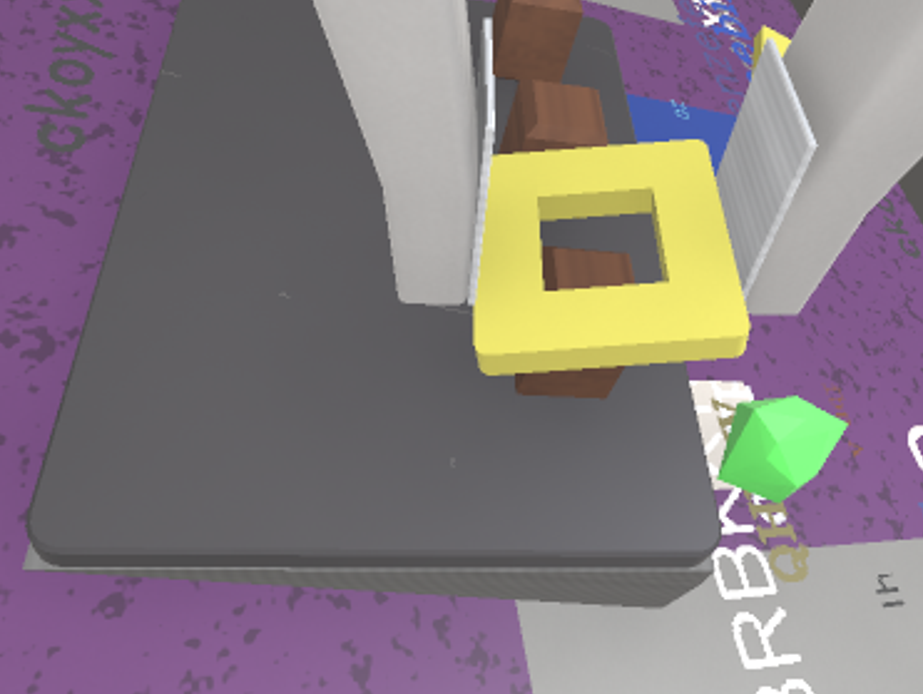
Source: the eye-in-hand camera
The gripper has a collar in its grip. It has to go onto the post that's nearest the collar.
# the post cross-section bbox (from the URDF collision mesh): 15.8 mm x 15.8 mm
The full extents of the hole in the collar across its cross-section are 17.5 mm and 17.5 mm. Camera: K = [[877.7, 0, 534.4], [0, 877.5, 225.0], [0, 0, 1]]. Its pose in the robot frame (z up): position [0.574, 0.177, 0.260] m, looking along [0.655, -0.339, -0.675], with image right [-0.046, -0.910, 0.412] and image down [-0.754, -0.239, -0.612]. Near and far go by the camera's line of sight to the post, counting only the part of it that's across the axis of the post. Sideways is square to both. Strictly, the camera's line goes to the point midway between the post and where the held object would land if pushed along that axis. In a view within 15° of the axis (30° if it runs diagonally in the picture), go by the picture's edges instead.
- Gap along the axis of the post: 6.7 mm
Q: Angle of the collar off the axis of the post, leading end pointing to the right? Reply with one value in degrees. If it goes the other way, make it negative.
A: 15
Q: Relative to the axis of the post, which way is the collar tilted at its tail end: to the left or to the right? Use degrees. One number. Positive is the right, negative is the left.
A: -15
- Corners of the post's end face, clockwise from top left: [553, 248], [623, 254], [634, 314], [560, 309]
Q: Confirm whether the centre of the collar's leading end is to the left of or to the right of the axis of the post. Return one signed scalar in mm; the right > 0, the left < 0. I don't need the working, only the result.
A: -0.3
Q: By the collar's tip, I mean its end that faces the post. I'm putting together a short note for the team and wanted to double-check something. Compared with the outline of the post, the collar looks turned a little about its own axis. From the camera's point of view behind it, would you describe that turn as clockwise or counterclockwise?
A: Clockwise
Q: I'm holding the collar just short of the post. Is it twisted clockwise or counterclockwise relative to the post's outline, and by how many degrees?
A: Clockwise, 2 degrees.
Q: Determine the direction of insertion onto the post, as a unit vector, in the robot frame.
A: [0.01, -0.19, -0.98]
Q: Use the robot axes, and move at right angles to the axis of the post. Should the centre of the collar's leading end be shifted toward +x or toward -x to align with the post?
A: +x
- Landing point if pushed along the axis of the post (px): [588, 287]
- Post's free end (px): [593, 280]
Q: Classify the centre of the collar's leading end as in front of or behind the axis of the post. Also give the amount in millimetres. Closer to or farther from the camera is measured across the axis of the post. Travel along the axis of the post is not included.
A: 1.7 mm in front
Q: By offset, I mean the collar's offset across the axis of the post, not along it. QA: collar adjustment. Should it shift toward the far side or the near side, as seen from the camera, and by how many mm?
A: Far side, 1.7 mm
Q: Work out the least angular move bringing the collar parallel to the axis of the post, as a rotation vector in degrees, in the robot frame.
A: [17, 1, 0]
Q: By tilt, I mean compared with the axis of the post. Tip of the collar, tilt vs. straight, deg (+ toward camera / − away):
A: -8°
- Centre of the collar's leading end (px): [600, 261]
